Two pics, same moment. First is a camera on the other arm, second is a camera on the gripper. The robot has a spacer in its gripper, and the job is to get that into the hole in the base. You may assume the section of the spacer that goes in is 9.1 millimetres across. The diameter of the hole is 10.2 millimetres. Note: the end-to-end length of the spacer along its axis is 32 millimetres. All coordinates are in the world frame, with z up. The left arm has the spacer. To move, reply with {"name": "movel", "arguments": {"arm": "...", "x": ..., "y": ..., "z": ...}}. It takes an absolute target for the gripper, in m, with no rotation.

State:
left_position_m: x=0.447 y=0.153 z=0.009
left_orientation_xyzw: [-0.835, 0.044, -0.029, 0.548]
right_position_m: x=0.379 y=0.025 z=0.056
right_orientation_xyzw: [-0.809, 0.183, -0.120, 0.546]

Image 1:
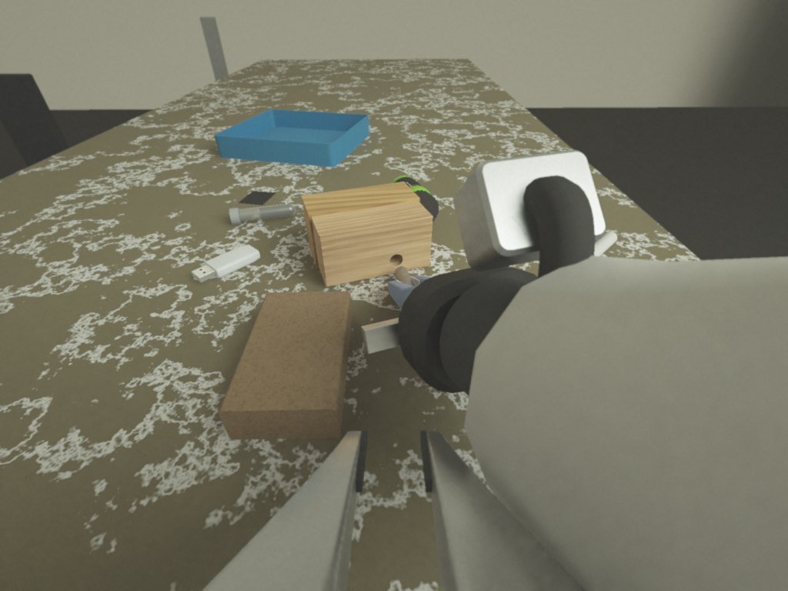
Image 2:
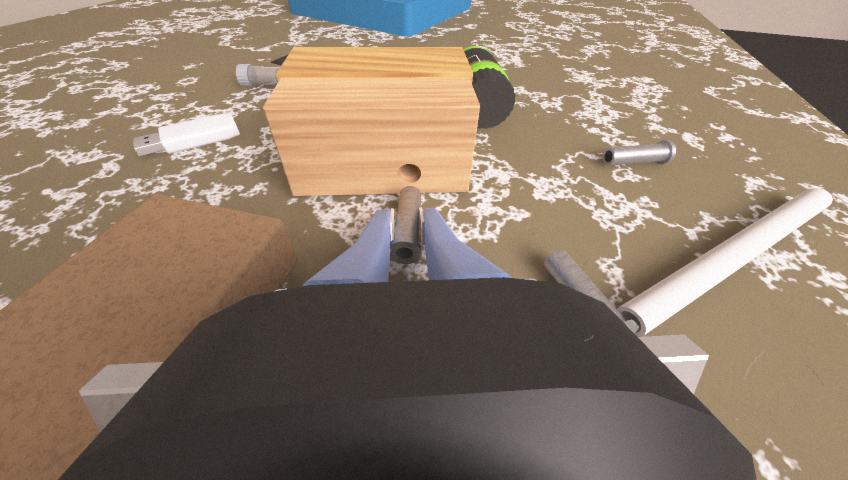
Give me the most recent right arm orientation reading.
[-0.809, 0.183, -0.120, 0.546]

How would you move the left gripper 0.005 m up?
{"name": "movel", "arguments": {"arm": "left", "x": 0.447, "y": 0.153, "z": 0.014}}
